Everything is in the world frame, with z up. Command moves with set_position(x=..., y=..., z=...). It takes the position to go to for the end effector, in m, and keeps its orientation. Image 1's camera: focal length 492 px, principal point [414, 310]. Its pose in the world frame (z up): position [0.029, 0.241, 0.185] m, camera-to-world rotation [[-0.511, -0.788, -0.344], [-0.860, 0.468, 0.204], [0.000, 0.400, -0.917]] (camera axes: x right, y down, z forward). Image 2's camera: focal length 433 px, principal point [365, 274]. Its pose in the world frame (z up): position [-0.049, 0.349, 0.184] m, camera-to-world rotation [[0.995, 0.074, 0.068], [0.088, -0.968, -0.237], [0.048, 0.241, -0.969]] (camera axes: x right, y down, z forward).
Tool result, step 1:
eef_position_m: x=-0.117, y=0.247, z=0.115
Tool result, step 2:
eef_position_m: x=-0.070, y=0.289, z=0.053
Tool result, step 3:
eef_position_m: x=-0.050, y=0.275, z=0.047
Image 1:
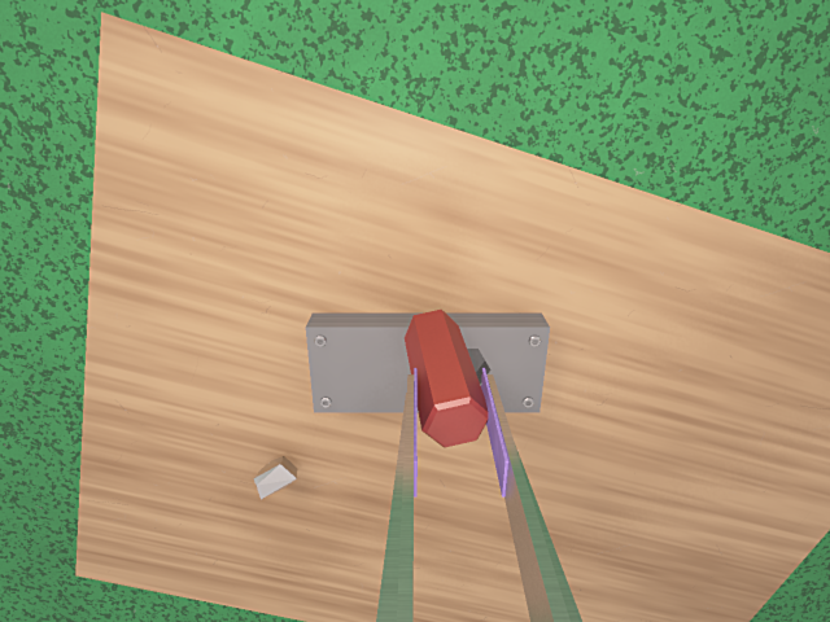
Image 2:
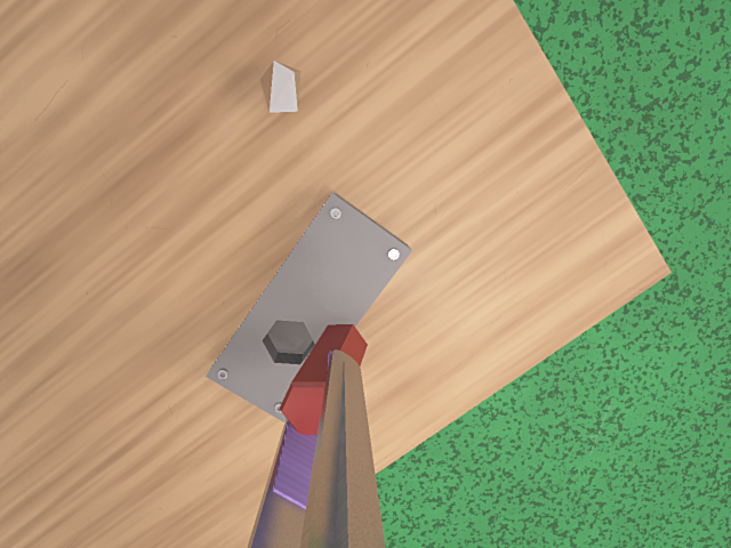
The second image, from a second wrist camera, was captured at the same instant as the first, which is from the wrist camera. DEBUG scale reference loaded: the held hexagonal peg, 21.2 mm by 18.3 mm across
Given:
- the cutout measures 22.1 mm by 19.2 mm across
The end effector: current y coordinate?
0.275 m
